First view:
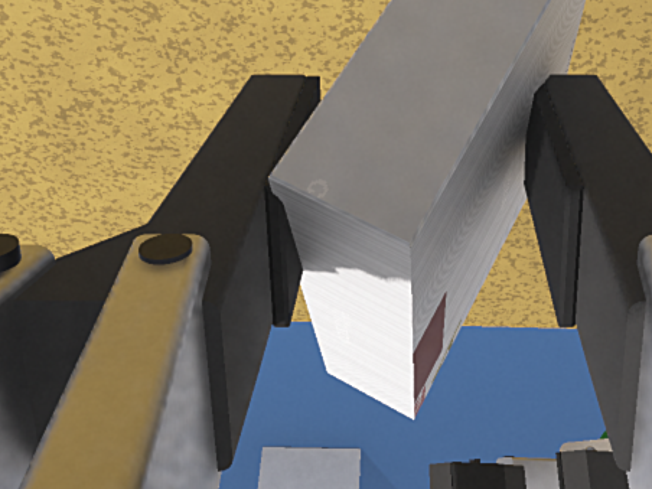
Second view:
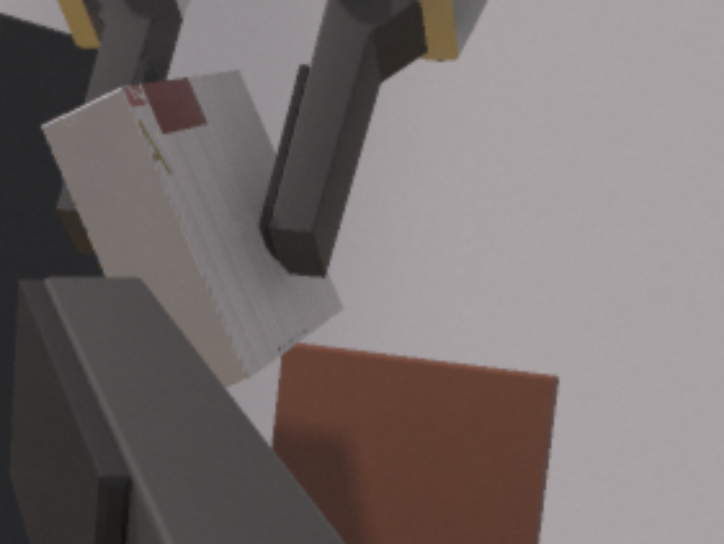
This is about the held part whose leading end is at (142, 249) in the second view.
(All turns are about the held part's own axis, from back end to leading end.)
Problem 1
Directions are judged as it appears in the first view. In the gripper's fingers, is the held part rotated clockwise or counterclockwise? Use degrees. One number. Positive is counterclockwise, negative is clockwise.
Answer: -27.6
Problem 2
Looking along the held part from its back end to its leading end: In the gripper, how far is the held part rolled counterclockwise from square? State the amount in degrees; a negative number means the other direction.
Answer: -27.6
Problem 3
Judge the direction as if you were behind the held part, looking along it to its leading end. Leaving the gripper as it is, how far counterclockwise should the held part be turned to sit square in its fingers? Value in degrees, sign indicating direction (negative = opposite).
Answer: +27.6
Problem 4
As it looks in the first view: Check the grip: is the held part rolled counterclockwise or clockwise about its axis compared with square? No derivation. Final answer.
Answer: Clockwise
